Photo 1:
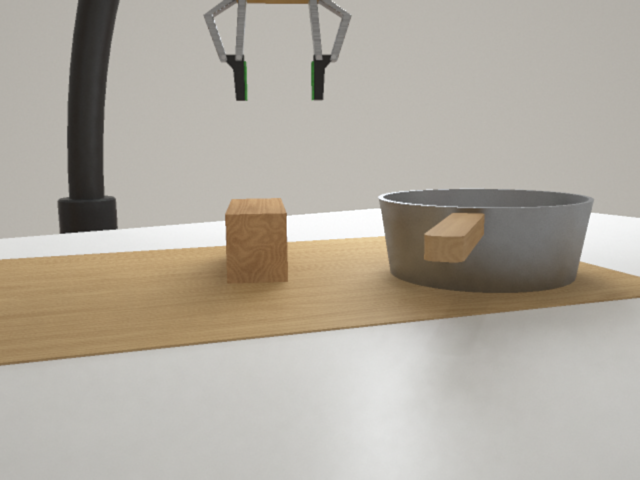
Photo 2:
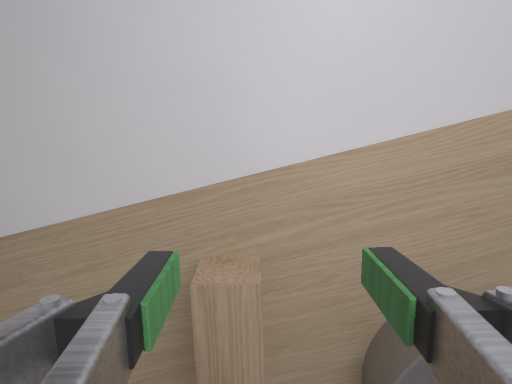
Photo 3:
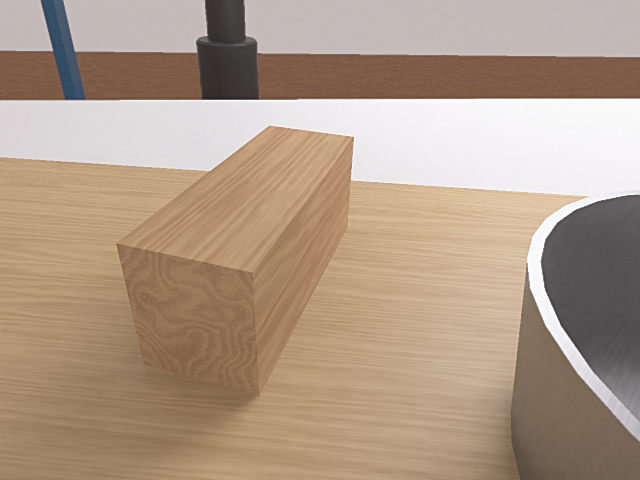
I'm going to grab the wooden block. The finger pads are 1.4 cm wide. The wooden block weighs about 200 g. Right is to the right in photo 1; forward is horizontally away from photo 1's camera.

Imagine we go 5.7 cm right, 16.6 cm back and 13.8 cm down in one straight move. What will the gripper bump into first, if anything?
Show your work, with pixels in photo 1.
Path of the gripper's tip: [279, 100] to [341, 262]
Height above the table: 15.0 cm to 1.2 cm
After 15.6 cm, a finger hits the wooden block at [281, 206].
Answer: The wooden block
